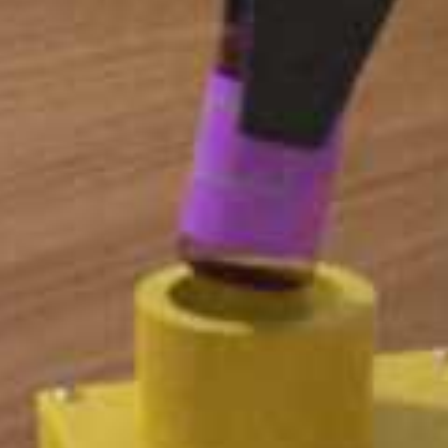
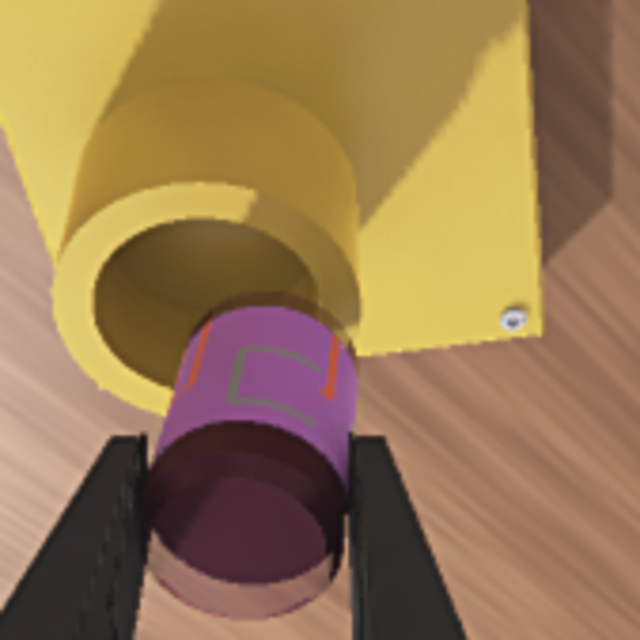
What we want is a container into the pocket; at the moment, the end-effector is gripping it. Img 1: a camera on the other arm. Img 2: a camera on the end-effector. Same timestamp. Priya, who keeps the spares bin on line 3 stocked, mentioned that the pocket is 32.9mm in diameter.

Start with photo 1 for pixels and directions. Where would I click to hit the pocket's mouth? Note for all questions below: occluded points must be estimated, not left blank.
(255, 293)
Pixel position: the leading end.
(242, 275)
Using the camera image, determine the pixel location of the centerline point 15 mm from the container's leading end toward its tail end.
(259, 193)
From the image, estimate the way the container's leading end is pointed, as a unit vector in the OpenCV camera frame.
[-0.19, 0.96, 0.21]
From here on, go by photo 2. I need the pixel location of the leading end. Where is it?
(272, 361)
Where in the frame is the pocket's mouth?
(207, 311)
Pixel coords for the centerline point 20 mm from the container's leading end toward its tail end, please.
(258, 439)
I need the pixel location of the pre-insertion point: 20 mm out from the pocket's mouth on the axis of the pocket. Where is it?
(199, 408)
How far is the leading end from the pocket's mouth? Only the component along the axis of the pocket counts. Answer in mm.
7 mm
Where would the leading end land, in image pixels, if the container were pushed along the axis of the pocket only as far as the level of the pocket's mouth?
(273, 331)
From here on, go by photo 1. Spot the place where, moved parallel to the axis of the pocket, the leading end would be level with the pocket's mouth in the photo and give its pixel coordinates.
(242, 310)
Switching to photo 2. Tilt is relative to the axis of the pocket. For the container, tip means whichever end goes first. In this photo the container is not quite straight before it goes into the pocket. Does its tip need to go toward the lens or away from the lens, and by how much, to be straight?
Toward the lens, 11°
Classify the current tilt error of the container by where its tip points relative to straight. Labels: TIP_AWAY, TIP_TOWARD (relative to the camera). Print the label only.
TIP_AWAY
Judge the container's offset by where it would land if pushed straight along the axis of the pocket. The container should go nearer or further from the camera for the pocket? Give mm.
Nearer, 3 mm.
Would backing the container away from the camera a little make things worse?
Yes
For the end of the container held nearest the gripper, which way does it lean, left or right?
left
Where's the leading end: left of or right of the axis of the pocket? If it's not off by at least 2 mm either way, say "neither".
Right
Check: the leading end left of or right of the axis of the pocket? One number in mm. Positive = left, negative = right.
-10
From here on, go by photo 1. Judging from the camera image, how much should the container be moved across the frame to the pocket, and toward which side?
2 mm toward the right
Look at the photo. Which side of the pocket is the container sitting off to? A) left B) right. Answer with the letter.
A
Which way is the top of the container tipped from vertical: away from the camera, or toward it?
away
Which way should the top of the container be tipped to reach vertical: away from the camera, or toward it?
toward
